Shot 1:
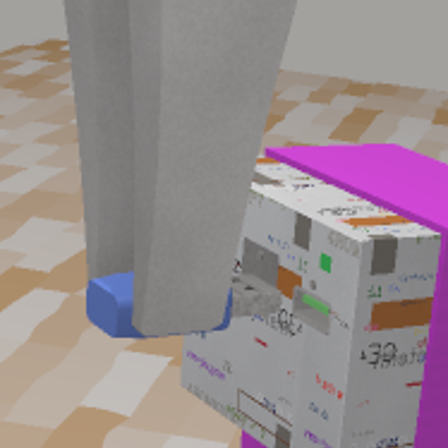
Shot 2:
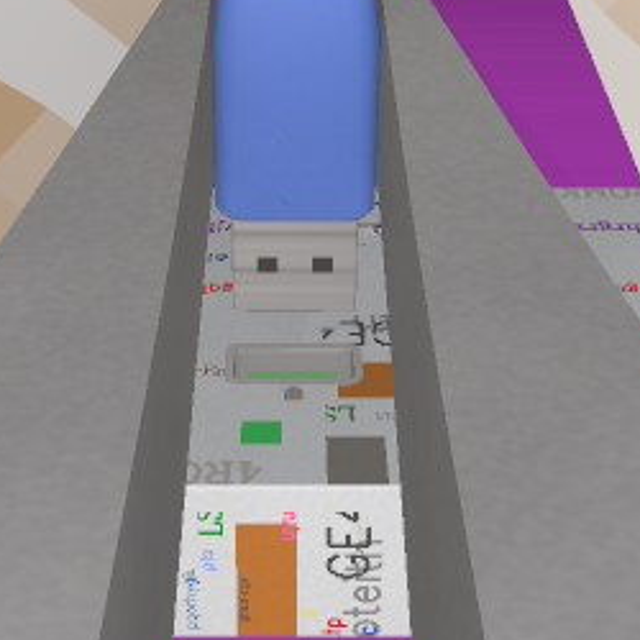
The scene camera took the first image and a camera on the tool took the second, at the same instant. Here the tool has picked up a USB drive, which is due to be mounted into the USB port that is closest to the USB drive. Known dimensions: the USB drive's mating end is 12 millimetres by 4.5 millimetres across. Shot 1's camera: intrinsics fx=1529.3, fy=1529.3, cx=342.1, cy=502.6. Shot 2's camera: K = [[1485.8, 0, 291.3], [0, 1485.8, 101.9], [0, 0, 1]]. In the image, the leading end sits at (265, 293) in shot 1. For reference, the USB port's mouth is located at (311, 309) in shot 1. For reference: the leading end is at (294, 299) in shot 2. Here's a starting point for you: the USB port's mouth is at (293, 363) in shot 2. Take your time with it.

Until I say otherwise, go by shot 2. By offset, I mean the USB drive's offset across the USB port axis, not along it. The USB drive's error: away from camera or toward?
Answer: Toward the camera.

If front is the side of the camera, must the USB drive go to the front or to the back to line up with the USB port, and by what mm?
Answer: To the back, 5 mm.

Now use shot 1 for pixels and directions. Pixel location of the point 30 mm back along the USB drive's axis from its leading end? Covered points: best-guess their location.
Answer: (130, 305)

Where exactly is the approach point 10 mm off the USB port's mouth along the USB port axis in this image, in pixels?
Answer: (270, 314)

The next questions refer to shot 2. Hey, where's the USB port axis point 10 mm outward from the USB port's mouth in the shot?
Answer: (294, 285)

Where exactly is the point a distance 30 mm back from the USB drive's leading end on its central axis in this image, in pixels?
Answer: (296, 24)

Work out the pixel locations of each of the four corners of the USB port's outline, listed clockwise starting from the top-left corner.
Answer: (234, 348), (352, 348), (354, 379), (232, 378)

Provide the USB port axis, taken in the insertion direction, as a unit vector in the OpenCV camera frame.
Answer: [0.00, 0.88, 0.47]

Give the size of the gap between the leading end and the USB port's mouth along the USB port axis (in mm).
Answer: 11 mm

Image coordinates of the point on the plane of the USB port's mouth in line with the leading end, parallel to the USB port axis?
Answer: (293, 391)

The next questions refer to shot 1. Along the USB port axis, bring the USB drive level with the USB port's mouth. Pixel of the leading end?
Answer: (313, 288)

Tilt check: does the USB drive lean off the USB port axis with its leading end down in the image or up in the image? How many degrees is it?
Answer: 0.0°
